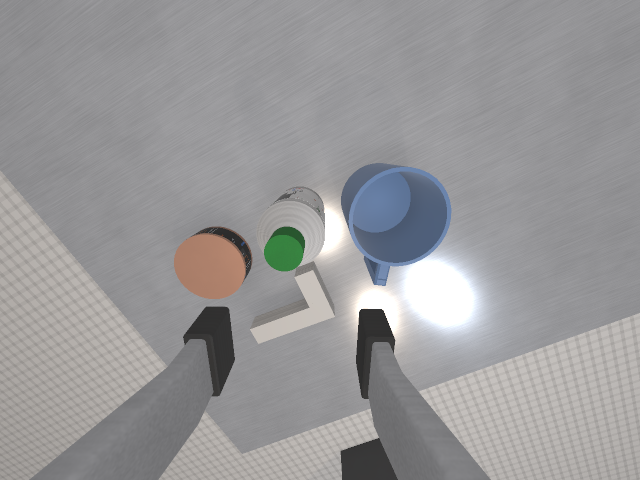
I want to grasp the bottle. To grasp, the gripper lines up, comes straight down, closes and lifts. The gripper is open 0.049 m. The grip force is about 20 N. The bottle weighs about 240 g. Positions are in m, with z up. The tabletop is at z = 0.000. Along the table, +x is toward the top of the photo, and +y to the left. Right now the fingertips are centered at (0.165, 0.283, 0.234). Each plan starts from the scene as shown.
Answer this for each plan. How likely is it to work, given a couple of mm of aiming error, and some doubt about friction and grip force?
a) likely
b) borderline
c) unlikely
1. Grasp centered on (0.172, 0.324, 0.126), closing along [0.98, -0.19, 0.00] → c
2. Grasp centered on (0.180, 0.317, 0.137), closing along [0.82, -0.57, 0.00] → c
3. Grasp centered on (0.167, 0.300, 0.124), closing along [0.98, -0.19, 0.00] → a
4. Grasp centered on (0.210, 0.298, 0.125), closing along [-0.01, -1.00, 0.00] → c
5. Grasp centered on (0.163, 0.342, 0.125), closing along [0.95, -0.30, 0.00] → c
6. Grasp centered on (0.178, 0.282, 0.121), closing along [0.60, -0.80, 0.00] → c
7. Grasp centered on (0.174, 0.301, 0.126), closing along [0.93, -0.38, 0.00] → a
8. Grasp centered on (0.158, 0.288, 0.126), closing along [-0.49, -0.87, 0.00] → c
